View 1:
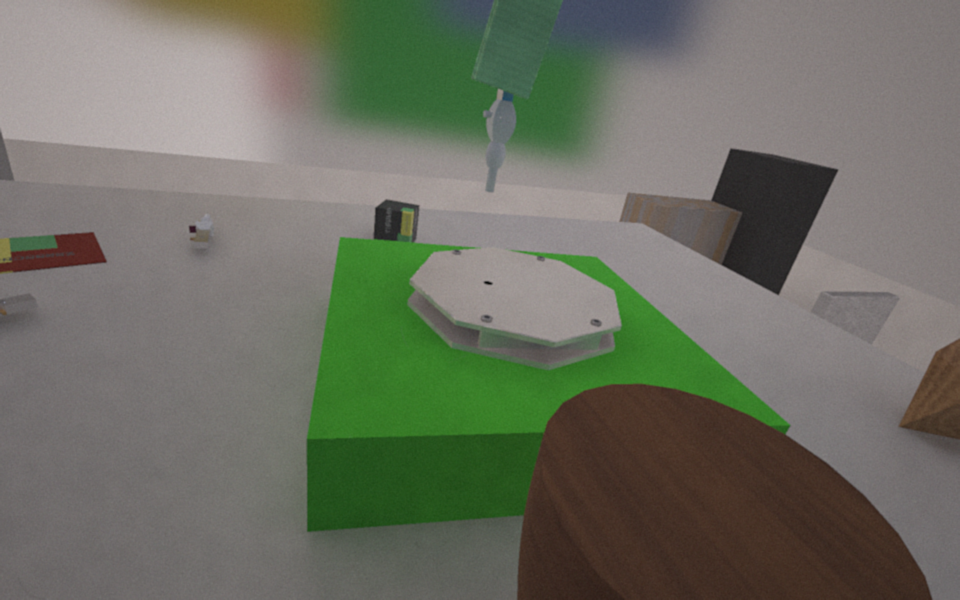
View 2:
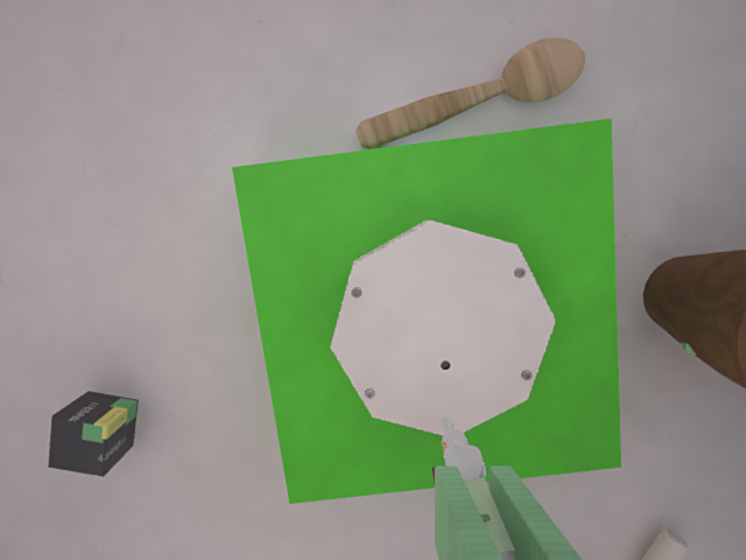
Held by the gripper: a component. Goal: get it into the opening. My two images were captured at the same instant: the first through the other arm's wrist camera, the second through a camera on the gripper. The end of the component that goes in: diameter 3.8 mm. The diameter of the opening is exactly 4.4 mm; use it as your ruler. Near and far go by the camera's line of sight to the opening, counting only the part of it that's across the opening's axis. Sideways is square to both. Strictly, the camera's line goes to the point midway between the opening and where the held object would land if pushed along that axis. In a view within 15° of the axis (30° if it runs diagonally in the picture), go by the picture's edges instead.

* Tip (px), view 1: [489, 191]
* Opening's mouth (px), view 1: [488, 282]
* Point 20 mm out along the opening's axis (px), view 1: [495, 241]
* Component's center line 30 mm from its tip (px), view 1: [501, 116]
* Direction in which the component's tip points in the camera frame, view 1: [-0.15, 0.89, 0.43]
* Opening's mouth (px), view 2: [445, 365]
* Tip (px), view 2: [446, 420]
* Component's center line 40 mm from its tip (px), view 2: [474, 496]
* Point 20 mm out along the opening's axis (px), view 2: [454, 384]
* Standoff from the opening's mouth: 39 mm
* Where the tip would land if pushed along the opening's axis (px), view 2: [430, 376]
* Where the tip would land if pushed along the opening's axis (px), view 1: [475, 276]
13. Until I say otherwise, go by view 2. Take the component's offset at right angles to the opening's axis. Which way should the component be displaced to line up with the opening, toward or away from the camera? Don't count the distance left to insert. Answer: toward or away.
toward
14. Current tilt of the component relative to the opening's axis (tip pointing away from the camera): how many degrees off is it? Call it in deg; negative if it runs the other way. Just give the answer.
0
